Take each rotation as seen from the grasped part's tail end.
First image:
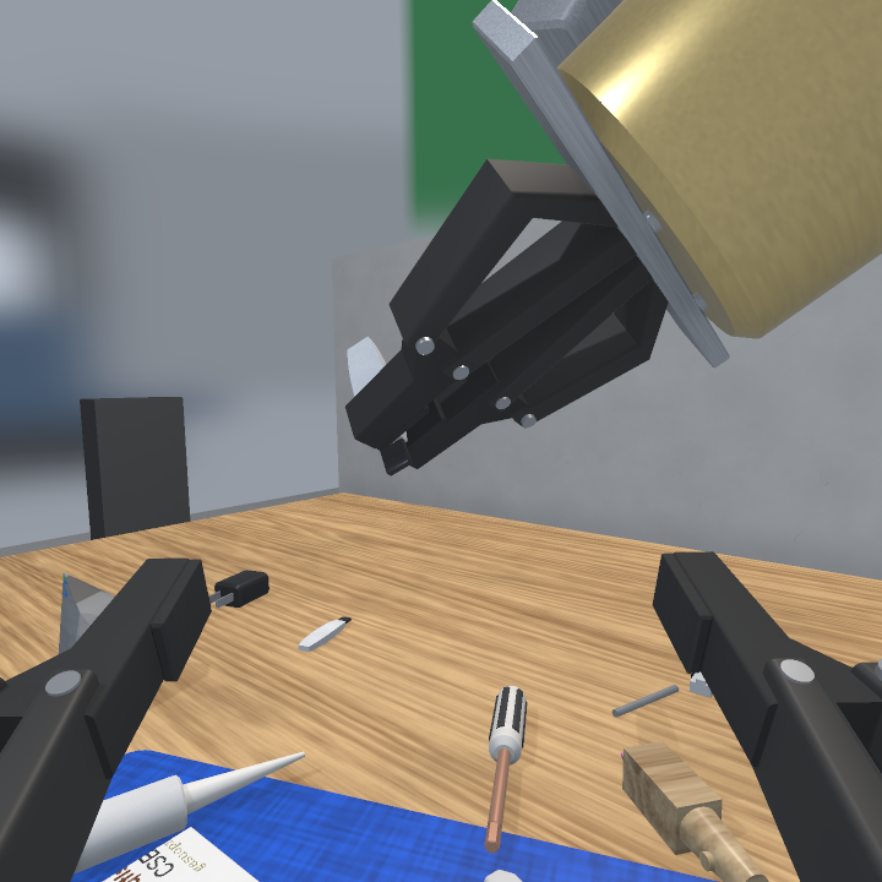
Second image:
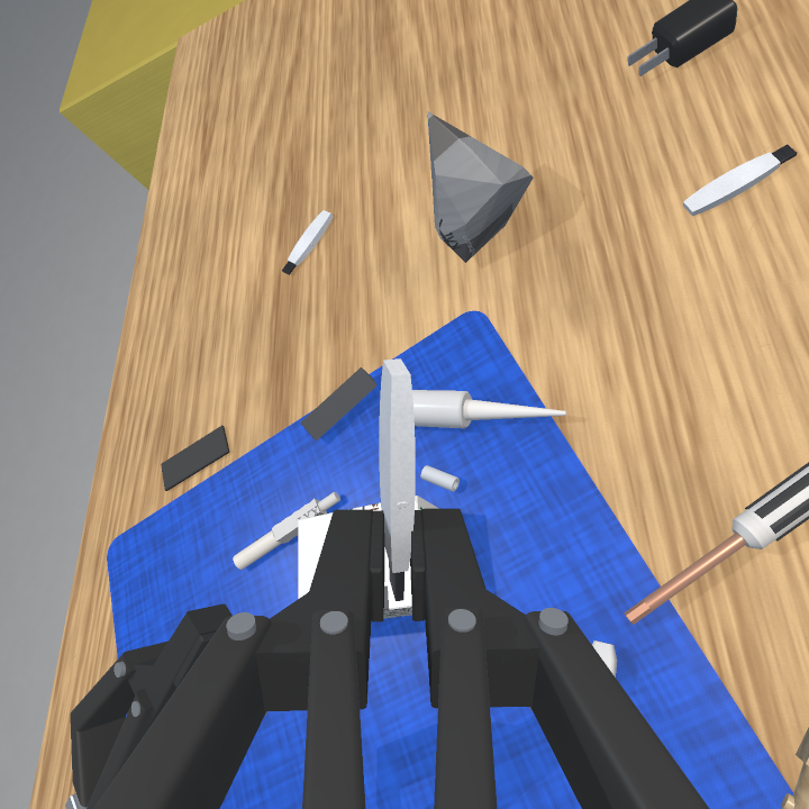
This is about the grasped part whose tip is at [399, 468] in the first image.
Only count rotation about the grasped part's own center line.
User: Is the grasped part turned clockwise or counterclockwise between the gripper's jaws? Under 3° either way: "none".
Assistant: counterclockwise
